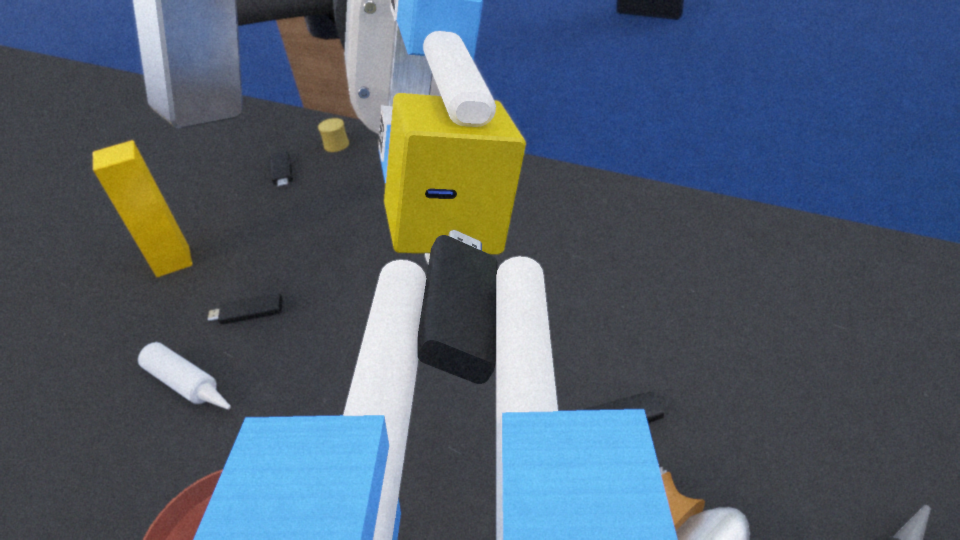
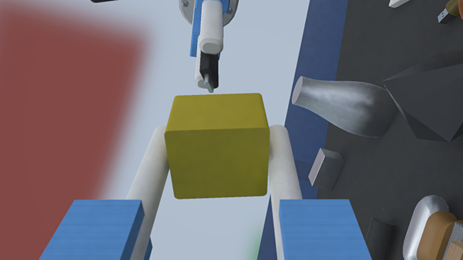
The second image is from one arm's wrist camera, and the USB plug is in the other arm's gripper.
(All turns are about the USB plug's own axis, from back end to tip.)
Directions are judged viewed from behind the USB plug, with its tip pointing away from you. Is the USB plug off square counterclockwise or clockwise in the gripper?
clockwise
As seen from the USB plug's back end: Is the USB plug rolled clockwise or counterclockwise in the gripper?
clockwise
